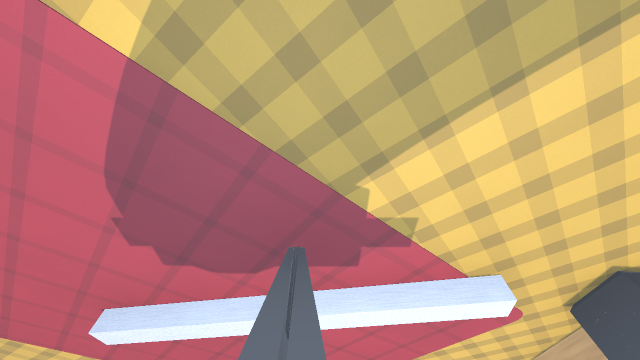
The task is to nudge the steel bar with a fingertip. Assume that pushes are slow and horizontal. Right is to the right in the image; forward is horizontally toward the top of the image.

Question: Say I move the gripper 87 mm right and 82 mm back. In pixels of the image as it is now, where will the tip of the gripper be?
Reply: (442, 334)

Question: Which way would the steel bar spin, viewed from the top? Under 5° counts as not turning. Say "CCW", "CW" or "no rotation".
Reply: CW
